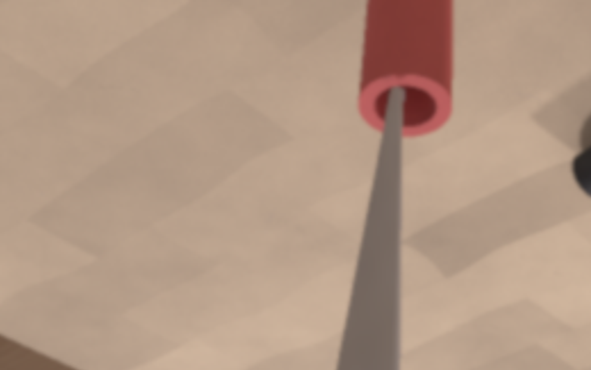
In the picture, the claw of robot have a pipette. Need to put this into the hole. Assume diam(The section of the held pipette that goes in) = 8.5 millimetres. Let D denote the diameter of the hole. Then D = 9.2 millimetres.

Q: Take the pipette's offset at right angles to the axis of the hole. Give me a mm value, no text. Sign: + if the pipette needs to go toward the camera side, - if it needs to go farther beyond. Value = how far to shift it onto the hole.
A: -4.6
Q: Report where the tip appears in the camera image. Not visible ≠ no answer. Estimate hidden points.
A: [396, 90]
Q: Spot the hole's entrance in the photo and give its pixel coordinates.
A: [405, 106]
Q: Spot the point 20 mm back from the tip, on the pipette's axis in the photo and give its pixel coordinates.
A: [385, 204]
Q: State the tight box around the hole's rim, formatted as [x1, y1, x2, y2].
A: [373, 85, 437, 127]
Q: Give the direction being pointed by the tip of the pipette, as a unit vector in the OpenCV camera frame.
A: [0.01, -0.73, 0.69]
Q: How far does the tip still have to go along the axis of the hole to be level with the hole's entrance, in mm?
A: 1.1 mm
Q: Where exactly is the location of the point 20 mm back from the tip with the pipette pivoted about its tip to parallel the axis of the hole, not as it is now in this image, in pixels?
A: [390, 204]
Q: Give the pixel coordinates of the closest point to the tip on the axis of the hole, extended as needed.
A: [405, 112]
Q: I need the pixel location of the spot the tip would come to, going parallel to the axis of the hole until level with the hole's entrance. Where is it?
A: [397, 84]
